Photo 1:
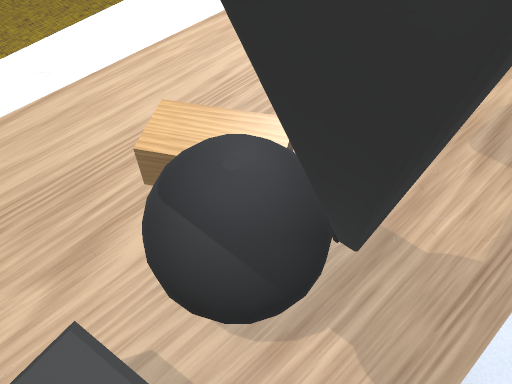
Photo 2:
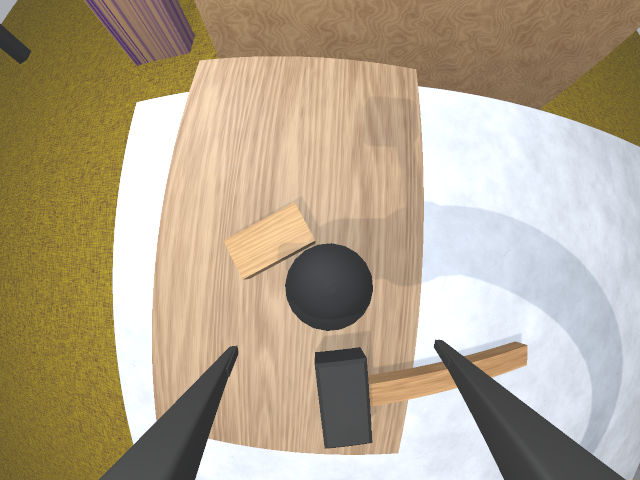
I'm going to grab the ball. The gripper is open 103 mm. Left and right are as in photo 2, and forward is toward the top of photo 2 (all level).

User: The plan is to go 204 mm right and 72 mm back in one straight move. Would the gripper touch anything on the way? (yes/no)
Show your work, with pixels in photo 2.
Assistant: Path of the gripper's tip: [338, 350] to [588, 400]
Height above the table: 112 mm to 112 mm
Nothing is in the way.
Answer: no
